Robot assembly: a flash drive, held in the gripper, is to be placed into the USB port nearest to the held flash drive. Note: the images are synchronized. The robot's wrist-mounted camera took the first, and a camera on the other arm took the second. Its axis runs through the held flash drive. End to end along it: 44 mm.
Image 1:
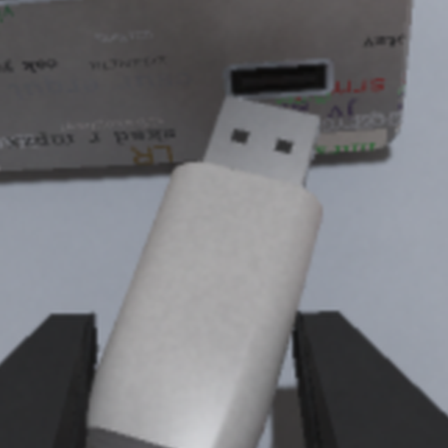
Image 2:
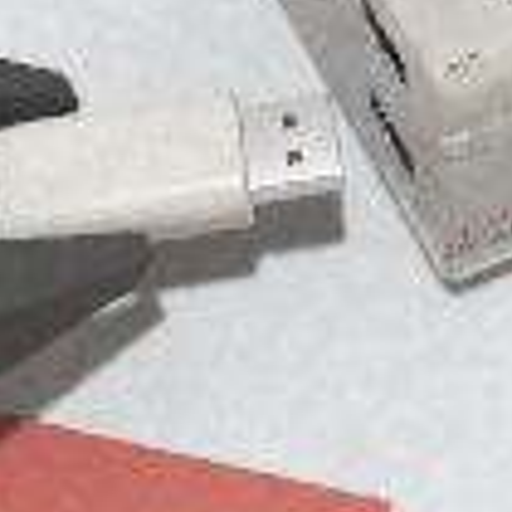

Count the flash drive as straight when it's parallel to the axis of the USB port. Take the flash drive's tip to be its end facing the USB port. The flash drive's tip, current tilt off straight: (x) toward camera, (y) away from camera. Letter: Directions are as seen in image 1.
x
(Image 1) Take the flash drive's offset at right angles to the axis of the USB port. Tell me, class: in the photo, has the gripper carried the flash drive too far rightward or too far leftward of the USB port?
It has carried it too far leftward.
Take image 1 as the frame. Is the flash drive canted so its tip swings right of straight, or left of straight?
Right
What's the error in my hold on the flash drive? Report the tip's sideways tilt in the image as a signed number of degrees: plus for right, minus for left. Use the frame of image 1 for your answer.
17°
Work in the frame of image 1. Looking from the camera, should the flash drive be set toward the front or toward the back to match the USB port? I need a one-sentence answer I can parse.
It should be set toward the back.
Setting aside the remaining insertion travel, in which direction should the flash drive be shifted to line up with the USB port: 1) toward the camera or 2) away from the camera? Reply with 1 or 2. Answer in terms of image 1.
2
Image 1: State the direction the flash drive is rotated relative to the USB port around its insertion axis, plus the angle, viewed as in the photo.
clockwise, 6°
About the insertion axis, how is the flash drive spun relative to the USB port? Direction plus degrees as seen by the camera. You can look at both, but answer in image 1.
CW 6°
